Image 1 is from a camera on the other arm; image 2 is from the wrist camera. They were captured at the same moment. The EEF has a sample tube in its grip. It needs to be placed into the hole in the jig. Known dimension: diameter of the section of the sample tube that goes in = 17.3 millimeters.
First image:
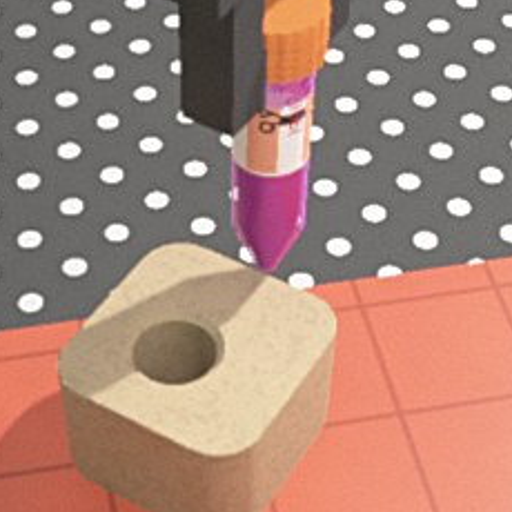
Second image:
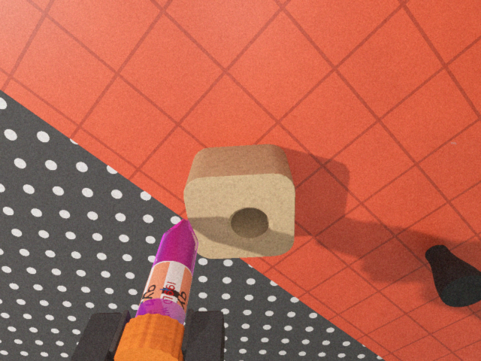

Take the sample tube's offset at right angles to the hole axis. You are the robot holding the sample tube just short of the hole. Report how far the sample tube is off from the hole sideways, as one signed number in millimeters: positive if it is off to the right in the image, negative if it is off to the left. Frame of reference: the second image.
-34 mm

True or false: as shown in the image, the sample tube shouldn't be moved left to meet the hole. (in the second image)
True
